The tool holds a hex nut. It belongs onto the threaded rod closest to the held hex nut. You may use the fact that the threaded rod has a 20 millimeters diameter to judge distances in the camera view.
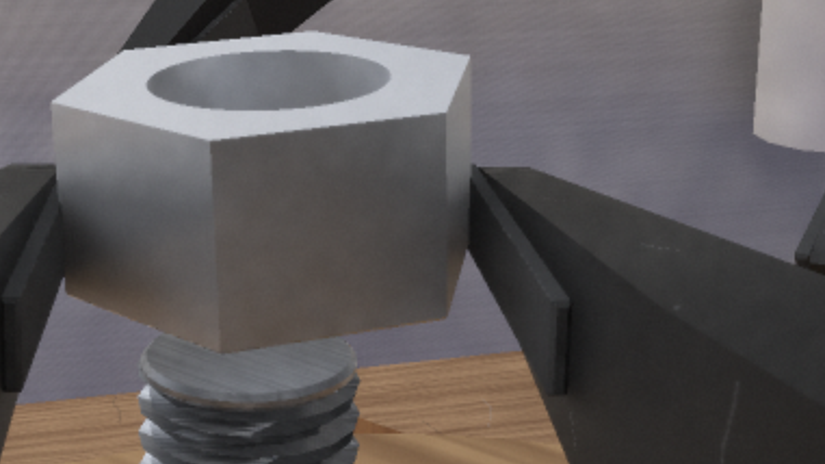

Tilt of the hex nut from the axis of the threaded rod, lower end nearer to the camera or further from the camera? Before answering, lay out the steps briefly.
If it were straight, the hex nut would be seen about 71° from end-on
It's seen about 69° from end-on
Its tail end leans 71 - 69 = 2° nearer to the camera, so its lower end points further from the camera
Answer: further
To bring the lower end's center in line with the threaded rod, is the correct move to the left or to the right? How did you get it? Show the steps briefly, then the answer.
Lower end at (275, 266), threaded rod at (248, 351)
Gap along the axis ≈ 7.9 mm
Pushed straight on, it lands at (275, 351)
Its miss has a component of 27.1 px to the right
Scale that way ≈ 11.29 px/mm
Offset = 27.1 / 11.29 = 2.4 mm
Answer: left
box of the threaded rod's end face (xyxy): [147, 315, 350, 393]
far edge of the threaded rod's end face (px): (249, 315)
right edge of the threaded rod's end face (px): (350, 351)
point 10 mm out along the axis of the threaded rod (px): (247, 243)
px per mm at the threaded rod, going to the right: 11.3
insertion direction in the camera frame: [0.01, 0.98, 0.21]
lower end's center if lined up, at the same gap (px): (248, 266)
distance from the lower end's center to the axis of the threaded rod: 2.4 mm
